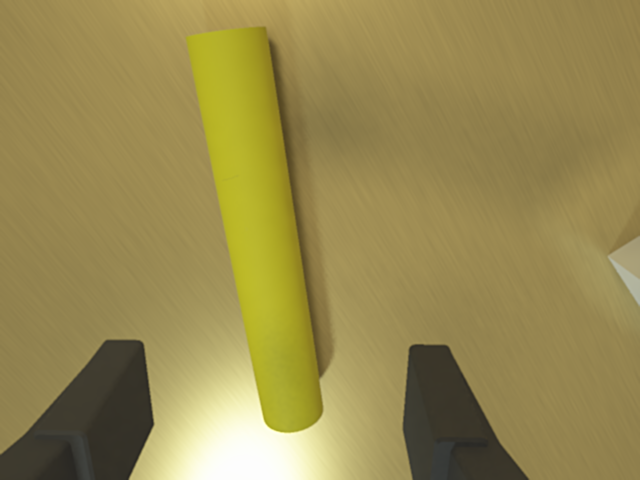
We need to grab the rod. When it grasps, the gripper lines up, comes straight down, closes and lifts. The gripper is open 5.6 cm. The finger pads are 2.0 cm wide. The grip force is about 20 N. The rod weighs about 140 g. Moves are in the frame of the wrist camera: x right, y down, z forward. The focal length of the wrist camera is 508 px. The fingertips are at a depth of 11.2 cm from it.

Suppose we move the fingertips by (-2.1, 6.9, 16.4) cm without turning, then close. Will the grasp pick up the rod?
No
